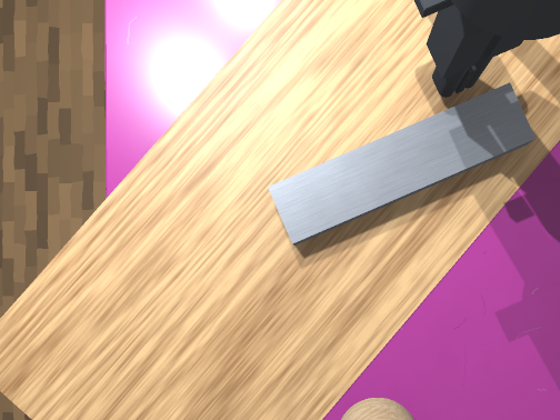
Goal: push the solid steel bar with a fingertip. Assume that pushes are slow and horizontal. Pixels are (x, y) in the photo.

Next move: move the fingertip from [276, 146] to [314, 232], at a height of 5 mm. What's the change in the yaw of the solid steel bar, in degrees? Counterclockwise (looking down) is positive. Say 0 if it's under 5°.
25
